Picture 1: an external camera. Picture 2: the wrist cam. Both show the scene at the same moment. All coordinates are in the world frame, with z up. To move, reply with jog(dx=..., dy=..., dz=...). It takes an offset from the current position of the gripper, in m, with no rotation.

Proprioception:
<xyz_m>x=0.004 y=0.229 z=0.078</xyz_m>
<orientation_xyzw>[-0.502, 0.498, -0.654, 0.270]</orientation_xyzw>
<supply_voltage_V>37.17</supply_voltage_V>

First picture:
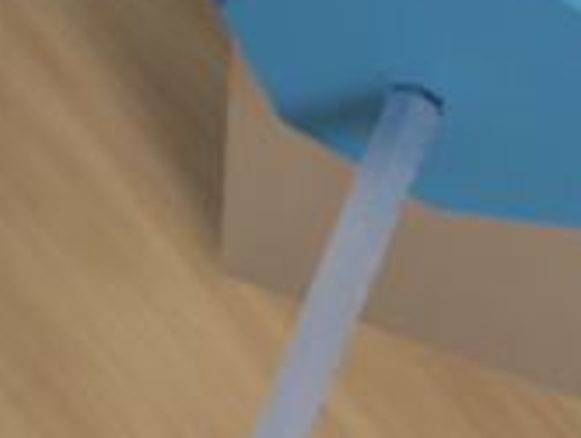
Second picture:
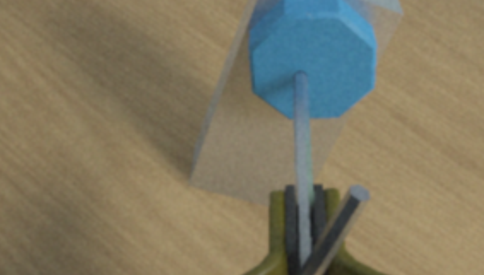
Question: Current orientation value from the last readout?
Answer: [-0.502, 0.498, -0.654, 0.270]

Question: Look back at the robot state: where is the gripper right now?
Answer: x=0.004 y=0.229 z=0.078
